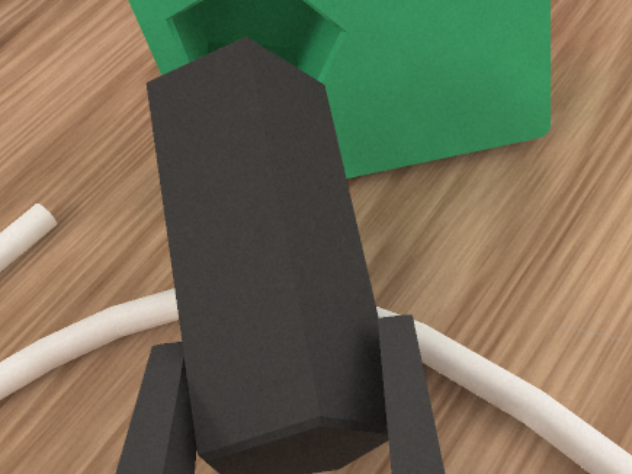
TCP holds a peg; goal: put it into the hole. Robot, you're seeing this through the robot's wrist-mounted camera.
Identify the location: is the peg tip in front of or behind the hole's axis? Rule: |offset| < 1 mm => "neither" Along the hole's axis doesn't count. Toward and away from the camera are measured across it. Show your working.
Leading end at (234, 98), hole at (257, 52)
Gap along the axis ≈ 17.5 mm
Pushed straight in, it lands at (233, 45)
Its miss has a component of 6.4 px toward the viewer
Scale that way ≈ 4.45 px/mm
Offset = 6.4 / 4.45 = 1.4 mm
So: in front
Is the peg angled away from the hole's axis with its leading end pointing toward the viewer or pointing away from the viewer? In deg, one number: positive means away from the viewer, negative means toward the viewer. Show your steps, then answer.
If it were straight, the peg would be seen about 36° from end-on
It's seen about 51° from end-on
Its back end leans 51 - 36 = 15° away from the viewer, so its leading end points toward the viewer
So: -15
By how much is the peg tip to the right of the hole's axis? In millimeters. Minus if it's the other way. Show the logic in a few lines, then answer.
Leading end at (234, 98), hole at (257, 52)
Gap along the axis ≈ 17.5 mm
Pushed straight in, it lands at (233, 45)
Its miss has a component of 23.9 px to the left
Scale that way ≈ 5.01 px/mm
Offset = 23.9 / 5.01 = 4.8 mm
So: -4.8
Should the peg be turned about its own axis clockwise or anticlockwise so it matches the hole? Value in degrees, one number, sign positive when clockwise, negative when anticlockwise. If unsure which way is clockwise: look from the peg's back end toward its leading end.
-4
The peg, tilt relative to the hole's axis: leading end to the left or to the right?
left
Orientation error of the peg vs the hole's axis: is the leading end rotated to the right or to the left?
left
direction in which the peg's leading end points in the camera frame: [-0.21, -0.92, 0.34]
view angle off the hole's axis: 33°
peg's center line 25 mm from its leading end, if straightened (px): (236, 187)
